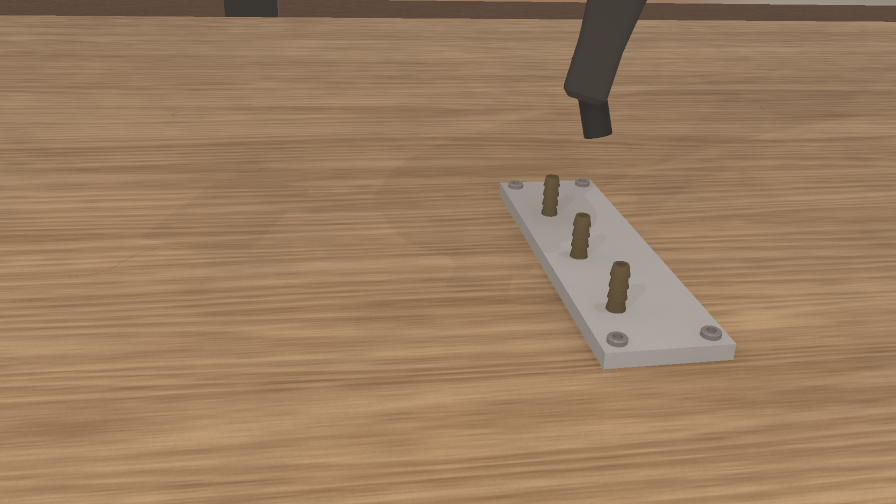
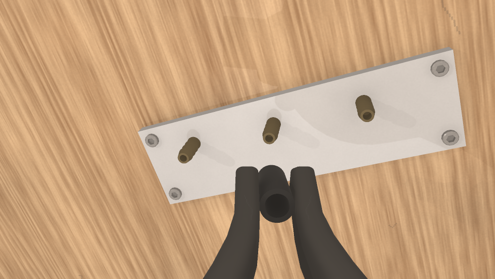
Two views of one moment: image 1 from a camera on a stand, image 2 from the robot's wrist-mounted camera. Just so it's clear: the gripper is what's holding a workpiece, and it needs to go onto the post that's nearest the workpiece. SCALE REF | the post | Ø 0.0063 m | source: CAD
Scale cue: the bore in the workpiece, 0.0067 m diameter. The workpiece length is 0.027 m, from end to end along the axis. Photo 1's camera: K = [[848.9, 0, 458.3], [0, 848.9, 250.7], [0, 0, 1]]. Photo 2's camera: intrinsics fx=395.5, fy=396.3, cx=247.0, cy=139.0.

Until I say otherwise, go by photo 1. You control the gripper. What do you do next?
Swing the workpiece's rear end 14.6 degrees right and 9.3 degrees to the near side, pivoting on its leading end. Move the workpiece 2.2 mm left and 4.2 mm to the near side. Then slide it straight on.
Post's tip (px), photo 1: (583,215)
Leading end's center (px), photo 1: (598,136)
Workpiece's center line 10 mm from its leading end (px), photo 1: (593,106)
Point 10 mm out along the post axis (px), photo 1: (585,188)
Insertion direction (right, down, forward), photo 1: [-0.04, 0.90, 0.43]
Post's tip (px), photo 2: (269,138)
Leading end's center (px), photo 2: (271,178)
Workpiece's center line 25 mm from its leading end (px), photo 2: (276,203)
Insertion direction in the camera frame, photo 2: [0.17, -0.40, 0.90]
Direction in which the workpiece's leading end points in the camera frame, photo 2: [0.00, -0.17, 0.99]
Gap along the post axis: 27.2 mm
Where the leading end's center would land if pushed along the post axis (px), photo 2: (279,144)
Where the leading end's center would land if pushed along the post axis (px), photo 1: (589,211)
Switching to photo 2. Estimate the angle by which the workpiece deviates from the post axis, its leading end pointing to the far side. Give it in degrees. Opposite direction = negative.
16.1
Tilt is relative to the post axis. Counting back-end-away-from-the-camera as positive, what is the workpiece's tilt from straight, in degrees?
-16.1 degrees
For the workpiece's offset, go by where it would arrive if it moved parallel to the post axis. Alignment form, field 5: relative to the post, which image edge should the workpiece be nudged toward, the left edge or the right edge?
Left edge
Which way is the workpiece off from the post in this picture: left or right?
right
